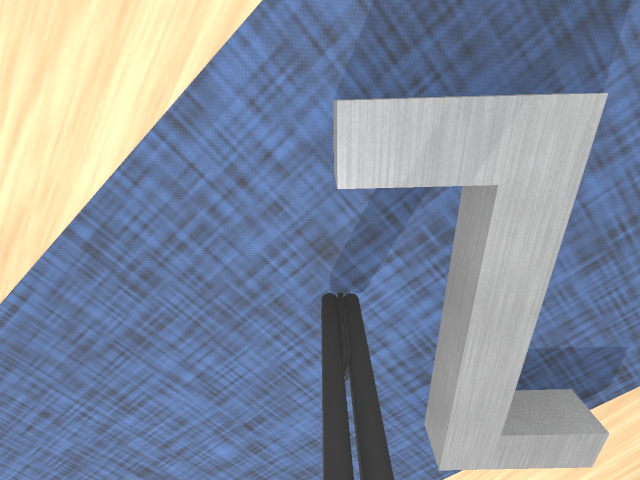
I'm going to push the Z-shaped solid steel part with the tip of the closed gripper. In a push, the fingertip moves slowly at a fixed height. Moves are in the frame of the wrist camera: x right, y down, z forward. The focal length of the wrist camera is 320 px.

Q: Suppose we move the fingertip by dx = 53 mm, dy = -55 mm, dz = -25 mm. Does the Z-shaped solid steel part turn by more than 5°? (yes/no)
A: yes
